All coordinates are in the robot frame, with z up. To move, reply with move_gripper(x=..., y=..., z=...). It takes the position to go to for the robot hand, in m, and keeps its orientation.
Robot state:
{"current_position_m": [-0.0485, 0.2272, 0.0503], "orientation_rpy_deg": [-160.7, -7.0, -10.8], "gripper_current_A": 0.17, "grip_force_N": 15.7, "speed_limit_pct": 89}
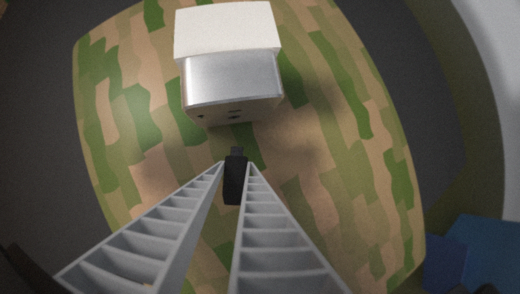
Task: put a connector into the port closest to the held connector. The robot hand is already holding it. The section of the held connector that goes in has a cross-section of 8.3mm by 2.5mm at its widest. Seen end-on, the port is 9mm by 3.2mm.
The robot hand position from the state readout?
[-0.0485, 0.2272, 0.0503]
